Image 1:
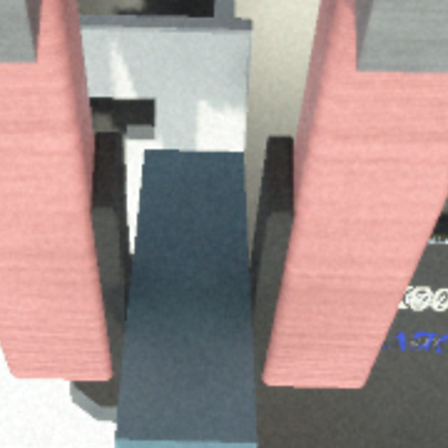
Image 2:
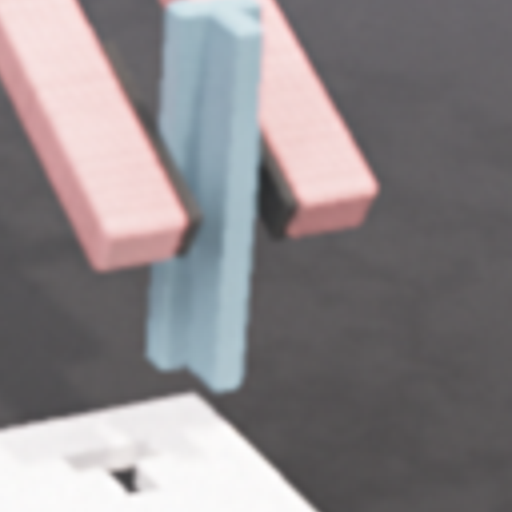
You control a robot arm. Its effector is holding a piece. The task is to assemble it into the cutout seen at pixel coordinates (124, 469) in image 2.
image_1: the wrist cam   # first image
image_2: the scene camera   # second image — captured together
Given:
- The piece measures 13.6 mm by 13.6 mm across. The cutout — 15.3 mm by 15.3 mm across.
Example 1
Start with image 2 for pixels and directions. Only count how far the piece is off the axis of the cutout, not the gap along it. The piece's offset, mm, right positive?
11.6 mm
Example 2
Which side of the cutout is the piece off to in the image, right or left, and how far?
Right, 11.6 mm
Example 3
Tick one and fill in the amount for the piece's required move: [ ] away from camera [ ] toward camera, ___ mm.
Toward camera, 7.0 mm
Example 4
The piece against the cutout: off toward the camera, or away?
away
